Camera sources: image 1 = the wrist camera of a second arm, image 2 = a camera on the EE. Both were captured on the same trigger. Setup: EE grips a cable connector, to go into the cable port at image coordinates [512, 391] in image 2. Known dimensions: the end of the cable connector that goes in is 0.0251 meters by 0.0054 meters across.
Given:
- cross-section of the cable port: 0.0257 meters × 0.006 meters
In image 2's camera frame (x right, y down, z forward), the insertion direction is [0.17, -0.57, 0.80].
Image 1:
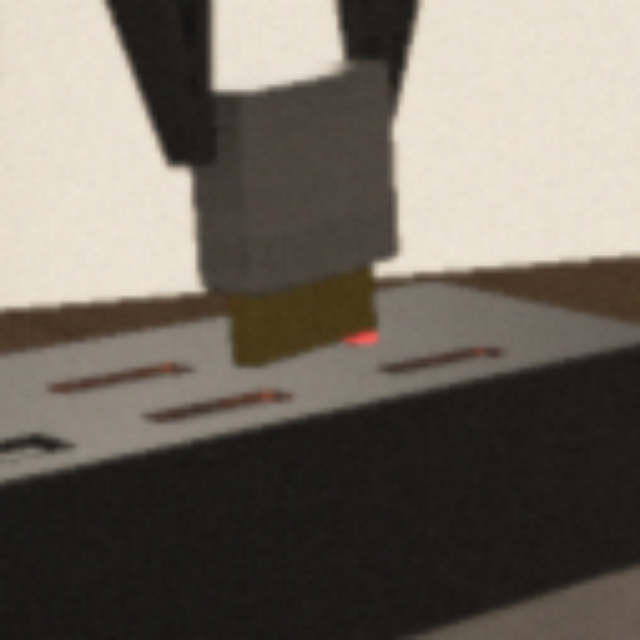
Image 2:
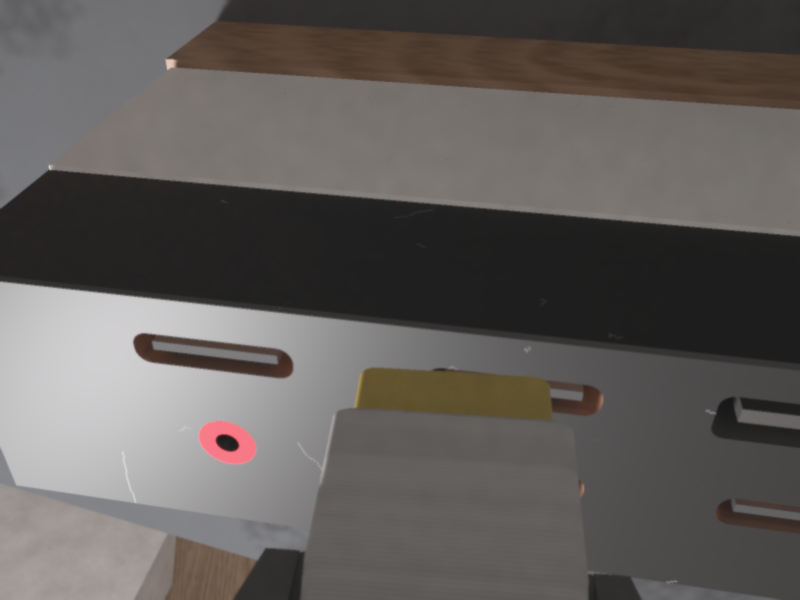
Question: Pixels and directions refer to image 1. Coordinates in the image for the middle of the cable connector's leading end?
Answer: [306, 347]

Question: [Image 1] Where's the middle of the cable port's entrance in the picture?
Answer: [220, 406]

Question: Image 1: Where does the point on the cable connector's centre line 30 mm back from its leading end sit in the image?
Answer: [291, 115]

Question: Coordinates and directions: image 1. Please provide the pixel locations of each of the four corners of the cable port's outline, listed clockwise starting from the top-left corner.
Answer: [134, 416], [270, 388], [303, 397], [166, 425]

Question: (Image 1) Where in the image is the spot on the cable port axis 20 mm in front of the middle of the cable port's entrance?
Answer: [227, 255]

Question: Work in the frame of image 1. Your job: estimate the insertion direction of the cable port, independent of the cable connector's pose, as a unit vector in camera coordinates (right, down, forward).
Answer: [-0.04, 0.96, 0.29]

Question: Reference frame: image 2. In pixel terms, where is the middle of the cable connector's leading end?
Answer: [454, 384]

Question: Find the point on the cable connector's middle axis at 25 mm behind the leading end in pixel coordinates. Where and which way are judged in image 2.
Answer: [445, 553]

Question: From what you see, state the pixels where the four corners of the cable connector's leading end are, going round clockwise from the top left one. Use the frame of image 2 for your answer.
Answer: [359, 364], [551, 376], [547, 404], [361, 392]

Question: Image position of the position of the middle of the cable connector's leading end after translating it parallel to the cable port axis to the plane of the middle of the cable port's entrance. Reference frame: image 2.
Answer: [460, 346]

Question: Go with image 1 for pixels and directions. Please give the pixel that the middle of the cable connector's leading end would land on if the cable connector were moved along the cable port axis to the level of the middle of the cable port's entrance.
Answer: [302, 409]

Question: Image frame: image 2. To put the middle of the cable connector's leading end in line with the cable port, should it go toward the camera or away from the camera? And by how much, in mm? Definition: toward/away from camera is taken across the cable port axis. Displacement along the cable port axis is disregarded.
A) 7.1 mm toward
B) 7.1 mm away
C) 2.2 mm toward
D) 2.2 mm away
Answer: B

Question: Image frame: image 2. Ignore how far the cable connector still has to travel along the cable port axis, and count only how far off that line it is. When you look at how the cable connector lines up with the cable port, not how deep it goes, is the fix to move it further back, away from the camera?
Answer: Yes

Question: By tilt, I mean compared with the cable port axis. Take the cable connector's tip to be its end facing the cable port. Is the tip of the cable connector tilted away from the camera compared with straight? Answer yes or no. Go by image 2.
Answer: no

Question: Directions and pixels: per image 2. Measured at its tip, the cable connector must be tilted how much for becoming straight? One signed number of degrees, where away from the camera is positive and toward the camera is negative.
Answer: +5.1°

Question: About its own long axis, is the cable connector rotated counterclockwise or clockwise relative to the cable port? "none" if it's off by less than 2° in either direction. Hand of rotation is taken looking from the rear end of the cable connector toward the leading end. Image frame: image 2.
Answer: none

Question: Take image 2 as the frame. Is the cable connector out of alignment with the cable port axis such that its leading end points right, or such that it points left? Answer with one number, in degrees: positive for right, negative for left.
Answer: -4.7

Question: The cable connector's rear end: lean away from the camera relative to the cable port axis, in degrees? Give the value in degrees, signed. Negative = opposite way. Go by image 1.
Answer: 0.1

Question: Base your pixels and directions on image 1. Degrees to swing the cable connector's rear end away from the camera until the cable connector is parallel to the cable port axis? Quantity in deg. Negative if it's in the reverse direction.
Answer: -0.1
